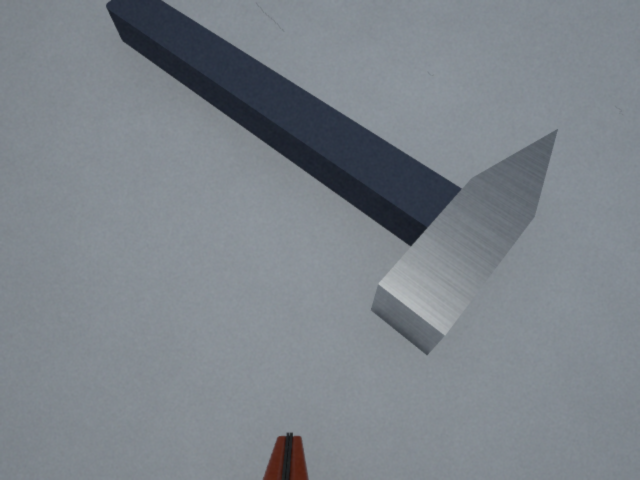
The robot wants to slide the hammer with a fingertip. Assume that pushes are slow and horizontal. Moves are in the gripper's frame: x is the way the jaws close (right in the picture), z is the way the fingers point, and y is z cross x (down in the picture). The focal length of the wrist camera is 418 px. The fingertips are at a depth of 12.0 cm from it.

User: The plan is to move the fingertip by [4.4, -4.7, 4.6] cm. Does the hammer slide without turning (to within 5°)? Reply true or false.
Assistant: true

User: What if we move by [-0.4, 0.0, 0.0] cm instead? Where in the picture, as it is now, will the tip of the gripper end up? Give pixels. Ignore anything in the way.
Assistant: [276, 449]
